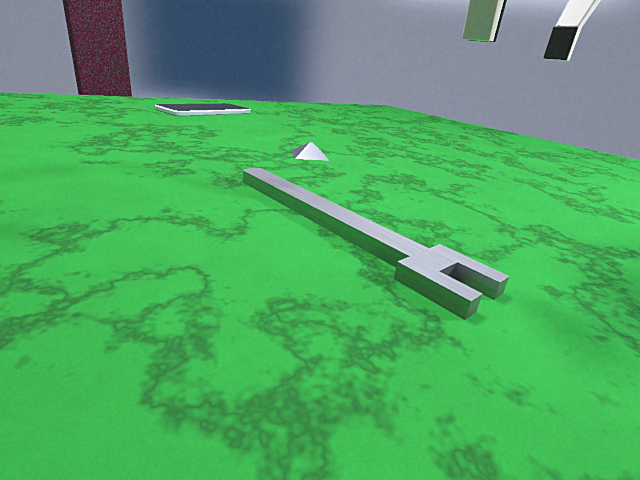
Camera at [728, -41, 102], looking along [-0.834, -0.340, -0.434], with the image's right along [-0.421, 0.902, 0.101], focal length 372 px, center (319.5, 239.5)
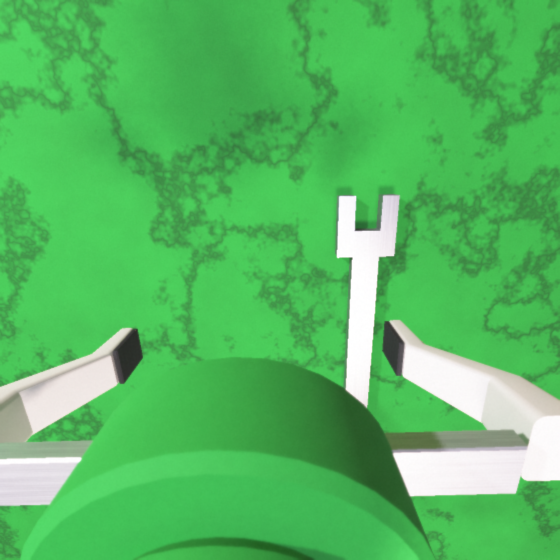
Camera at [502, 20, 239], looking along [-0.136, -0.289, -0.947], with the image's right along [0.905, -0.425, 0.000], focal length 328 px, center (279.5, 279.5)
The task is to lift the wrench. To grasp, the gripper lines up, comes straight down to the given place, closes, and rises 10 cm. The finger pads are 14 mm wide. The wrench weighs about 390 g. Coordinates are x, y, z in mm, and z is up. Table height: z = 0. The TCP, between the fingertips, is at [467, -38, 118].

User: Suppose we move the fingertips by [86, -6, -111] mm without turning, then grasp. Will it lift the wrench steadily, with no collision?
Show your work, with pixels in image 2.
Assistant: Open fingertips: [311, 224] and [454, 220]
Their height above the table: 7 mm
Way in: clear.
The fingers overlap it by 4 mm from their tips.
Width at the pads: 41 mm
Once gripped, the pads press on it head-on.
Weight: about 390 g
Center of mass: [359, 326], 80 mm horizontally from the middle of where it's gripped
That's more twist than the pads can resist.
Answer: No

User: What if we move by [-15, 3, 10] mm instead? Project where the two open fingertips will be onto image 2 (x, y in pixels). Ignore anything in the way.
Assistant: [93, 364] and [350, 357]

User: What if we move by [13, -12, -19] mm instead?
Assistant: [193, 331] and [405, 325]
